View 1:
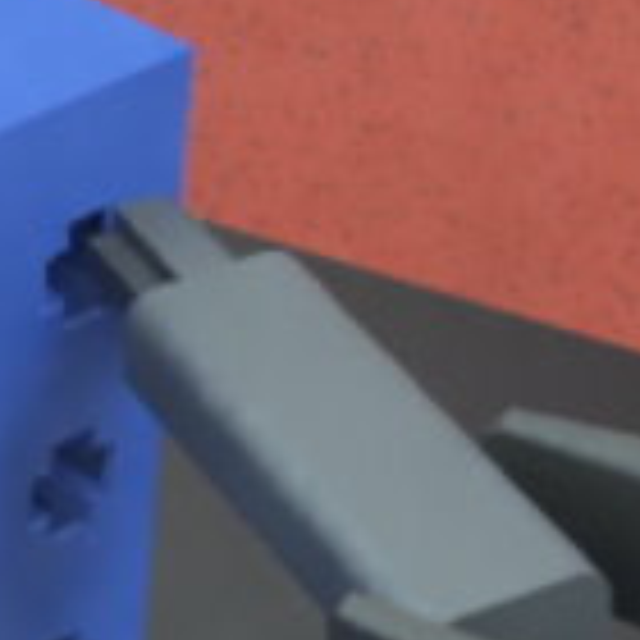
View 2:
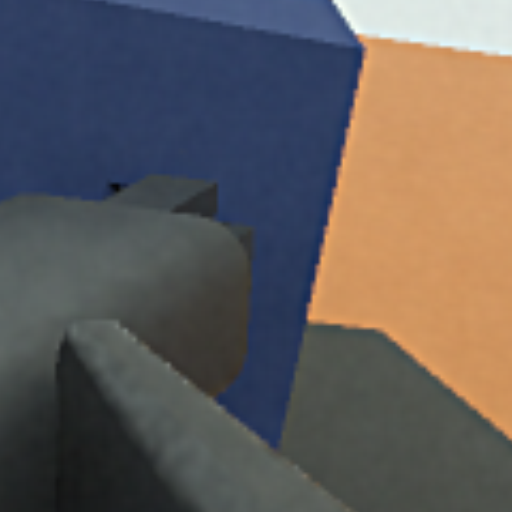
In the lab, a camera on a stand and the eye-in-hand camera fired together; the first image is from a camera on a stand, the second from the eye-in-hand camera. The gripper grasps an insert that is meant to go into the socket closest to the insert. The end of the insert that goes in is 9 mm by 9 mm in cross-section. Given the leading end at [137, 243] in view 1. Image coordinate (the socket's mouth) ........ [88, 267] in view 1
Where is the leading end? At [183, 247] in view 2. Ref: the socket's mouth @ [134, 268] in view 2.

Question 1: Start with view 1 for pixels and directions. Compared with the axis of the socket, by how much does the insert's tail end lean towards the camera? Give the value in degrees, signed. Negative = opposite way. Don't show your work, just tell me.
15
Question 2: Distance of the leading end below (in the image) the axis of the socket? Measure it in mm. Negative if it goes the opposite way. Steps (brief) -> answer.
Leading end at [137, 243], socket at [88, 267]
Gap along the axis ≈ 3.0 mm
Pushed straight in, it lands at [110, 229]
Its miss has a component of 43.9 px up in the image
Scale that way ≈ 12.14 px/mm
Offset = 43.9 / 12.14 = 3.6 mm
Final answer: -3.6
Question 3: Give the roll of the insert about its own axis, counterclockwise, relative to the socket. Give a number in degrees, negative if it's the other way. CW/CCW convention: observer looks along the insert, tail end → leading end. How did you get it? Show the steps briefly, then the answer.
Across its leading end, its midline runs from [90, 258] to [183, 228]
Matched to the socket, that would run from [90, 252] to [183, 234]
So it's rolled about 8° counterclockwise
Final answer: 8
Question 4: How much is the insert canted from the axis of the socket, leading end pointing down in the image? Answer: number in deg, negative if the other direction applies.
-13
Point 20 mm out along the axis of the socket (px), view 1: [269, 362]
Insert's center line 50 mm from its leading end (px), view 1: [444, 577]
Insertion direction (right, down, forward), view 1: [-0.71, -0.45, 0.54]
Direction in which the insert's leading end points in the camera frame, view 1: [-0.42, -0.58, 0.69]
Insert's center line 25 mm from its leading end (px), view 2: [37, 342]
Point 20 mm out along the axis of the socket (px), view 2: [143, 362]
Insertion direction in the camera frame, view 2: [0.16, -0.15, 0.98]
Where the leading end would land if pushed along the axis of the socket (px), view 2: [181, 235]
